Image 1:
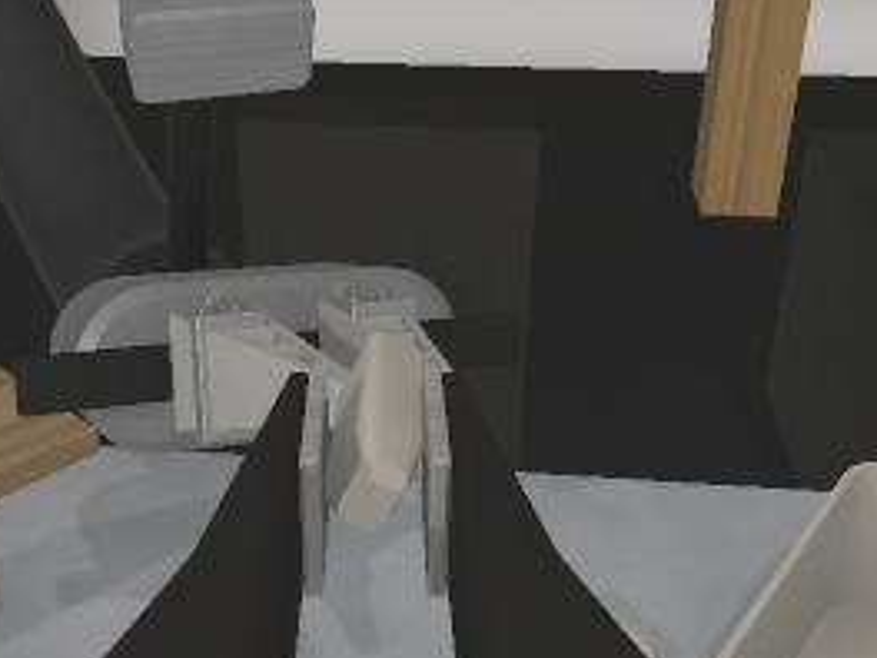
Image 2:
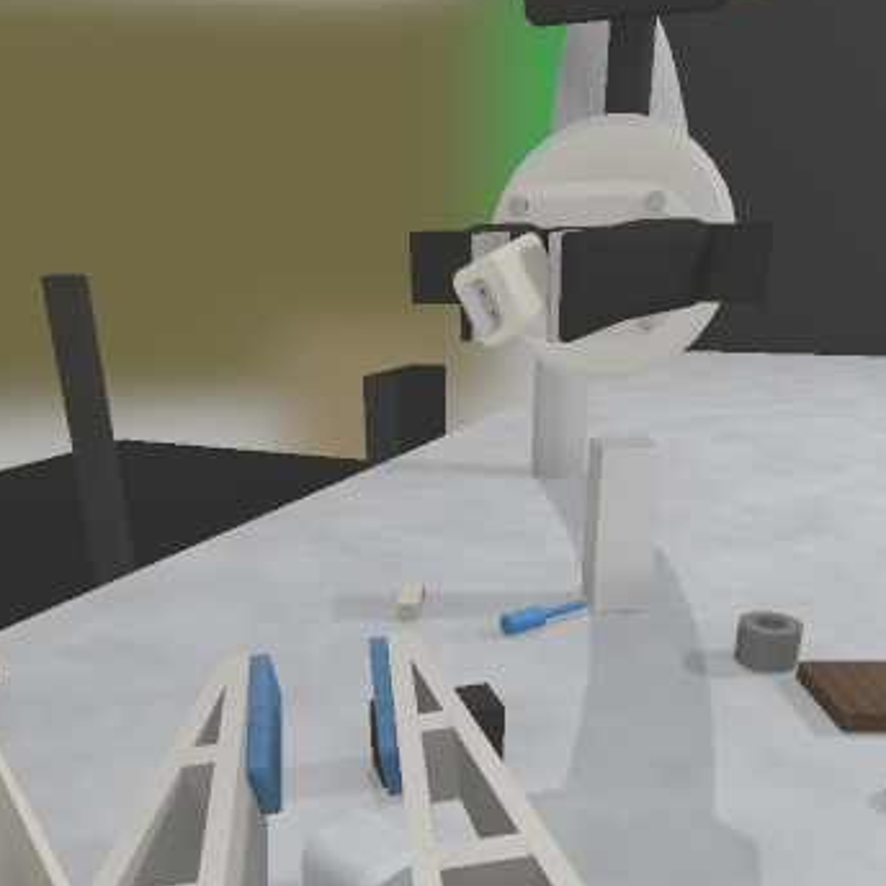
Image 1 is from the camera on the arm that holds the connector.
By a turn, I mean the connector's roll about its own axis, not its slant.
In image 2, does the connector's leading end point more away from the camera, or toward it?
toward

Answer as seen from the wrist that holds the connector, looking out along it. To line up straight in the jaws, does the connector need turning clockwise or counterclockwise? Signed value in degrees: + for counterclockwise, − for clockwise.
26

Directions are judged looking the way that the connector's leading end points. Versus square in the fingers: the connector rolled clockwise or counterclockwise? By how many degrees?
26° clockwise

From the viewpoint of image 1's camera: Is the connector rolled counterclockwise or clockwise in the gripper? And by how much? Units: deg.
26° clockwise
